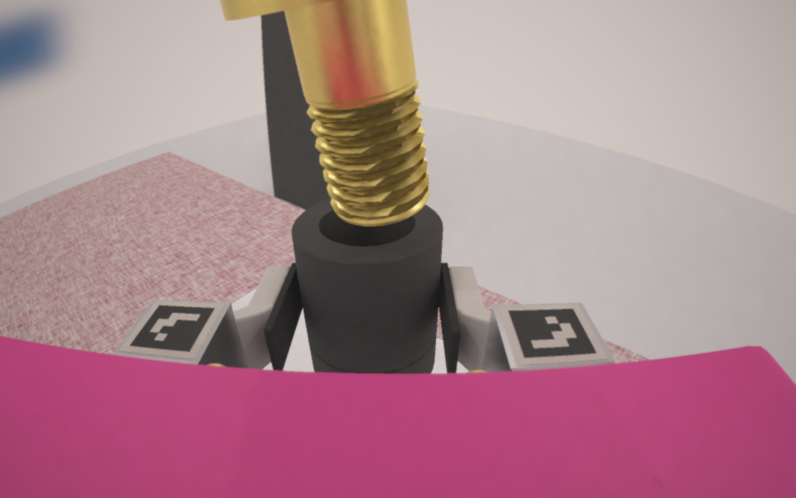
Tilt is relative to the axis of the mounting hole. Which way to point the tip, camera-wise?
Toward the camera.
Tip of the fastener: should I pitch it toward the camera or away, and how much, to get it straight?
Toward, 8°
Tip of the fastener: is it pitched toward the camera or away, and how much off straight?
Away, 8°
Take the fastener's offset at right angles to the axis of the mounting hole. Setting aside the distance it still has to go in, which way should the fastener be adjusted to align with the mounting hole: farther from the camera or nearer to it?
Farther
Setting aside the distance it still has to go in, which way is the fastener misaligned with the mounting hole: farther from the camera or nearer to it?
Nearer
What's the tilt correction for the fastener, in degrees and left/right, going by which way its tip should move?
8° left
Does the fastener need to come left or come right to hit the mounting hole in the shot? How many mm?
Left, 3.2 mm
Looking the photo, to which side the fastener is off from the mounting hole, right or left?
Right
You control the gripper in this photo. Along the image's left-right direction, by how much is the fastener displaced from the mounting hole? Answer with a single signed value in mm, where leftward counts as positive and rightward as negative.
-3.2 mm
